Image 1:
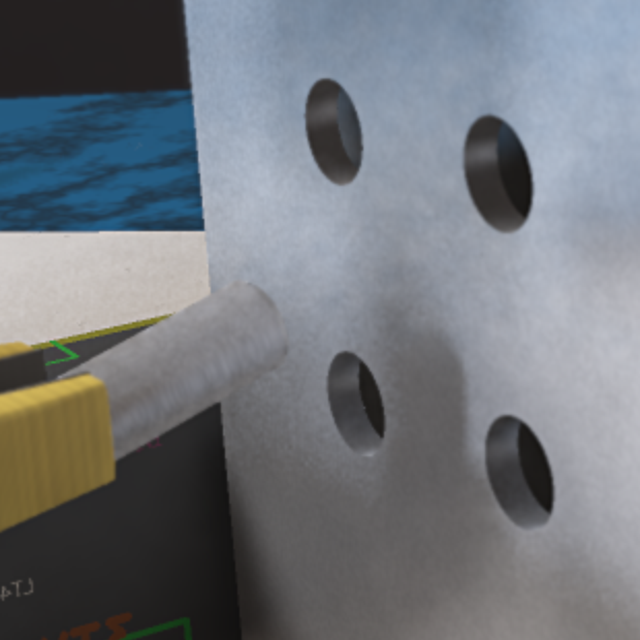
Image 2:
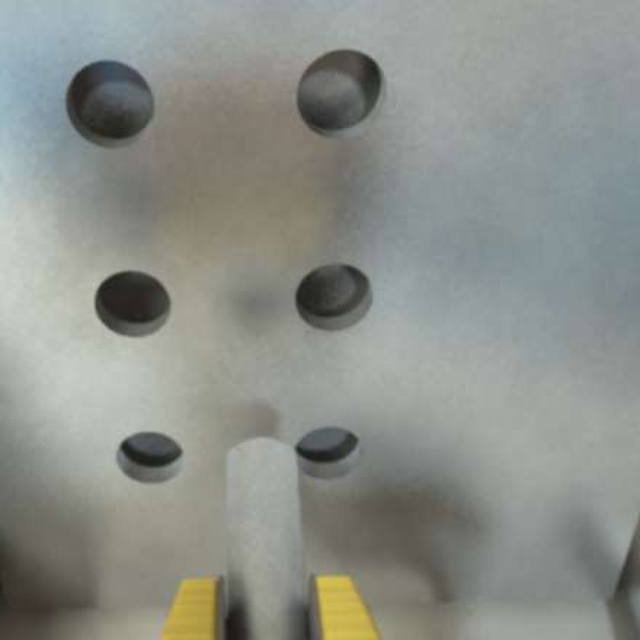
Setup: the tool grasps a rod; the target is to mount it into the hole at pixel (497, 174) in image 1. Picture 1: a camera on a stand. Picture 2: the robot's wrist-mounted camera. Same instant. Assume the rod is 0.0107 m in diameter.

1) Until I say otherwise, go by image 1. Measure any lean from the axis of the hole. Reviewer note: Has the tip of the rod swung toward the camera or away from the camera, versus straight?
The tip has swung 5° toward the camera.
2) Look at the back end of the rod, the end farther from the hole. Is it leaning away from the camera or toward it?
Away
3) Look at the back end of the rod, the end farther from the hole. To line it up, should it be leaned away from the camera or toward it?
Toward it
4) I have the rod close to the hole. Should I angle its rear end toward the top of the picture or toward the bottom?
Top
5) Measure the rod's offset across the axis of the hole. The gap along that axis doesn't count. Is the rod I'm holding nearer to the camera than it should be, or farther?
It's farther than it should be.
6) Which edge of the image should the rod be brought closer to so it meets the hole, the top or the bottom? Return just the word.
top
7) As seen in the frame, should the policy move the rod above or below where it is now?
Above
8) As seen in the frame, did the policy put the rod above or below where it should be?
Below
